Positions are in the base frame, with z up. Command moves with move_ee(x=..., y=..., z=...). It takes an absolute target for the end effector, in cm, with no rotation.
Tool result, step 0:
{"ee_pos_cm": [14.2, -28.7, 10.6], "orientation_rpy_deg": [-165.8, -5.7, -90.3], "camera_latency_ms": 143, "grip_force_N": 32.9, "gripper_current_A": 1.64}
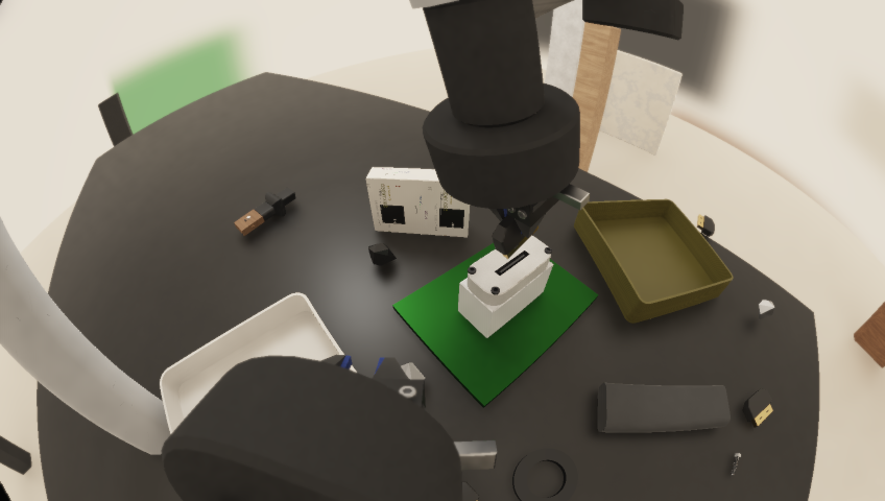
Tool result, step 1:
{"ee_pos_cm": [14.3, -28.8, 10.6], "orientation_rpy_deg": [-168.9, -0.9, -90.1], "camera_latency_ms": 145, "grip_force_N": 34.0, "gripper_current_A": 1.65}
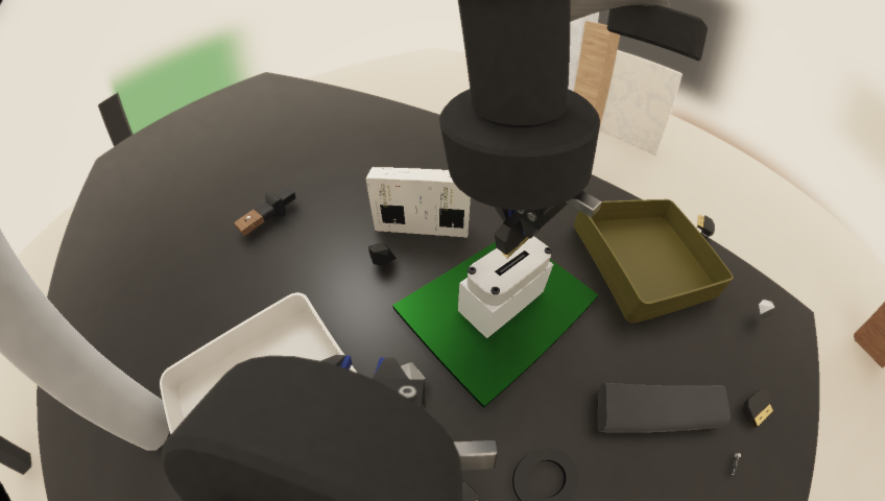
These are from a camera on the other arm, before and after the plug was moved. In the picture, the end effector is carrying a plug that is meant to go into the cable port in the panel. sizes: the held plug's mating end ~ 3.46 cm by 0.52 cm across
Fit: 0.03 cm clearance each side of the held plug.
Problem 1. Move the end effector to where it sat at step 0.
move_ee(x=14.2, y=-28.7, z=10.6)
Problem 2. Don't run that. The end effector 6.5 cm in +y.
move_ee(x=14.3, y=-22.3, z=10.6)
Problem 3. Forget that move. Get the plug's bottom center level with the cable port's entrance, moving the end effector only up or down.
move_ee(x=14.3, y=-28.8, z=8.6)
